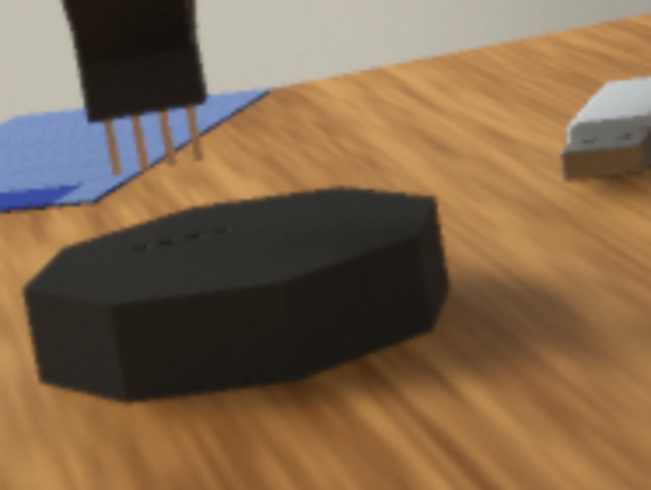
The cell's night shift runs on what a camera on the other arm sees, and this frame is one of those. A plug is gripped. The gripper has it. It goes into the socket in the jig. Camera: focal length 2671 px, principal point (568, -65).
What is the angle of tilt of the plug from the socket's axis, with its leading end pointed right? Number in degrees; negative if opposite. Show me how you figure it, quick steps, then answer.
Leading end at (158, 167)
10 mm back along its center line: (144, 90)
If it were straight, that would be at (145, 91)
The difference has a component of 0.3 px left
At about 7.98 px/mm, that's 0.3 / 7.98 = 0.0 mm
Its upper end leans asin(0.0 / 10) = 0° that way
Final answer: 0

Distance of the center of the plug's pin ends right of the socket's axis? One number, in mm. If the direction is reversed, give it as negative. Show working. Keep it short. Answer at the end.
Leading end at (158, 167), socket at (181, 239)
Gap along the axis ≈ 9.6 mm
Pushed straight in, it lands at (171, 240)
Its miss has a component of 10.1 px left
Scale that way ≈ 7.92 px/mm
Offset = 10.1 / 7.92 = 1.3 mm
Final answer: -1.3

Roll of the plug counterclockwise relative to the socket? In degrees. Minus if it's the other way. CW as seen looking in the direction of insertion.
-16

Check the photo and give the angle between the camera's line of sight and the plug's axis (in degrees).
81°

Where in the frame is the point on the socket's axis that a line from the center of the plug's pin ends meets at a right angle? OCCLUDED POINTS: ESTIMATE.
(168, 166)
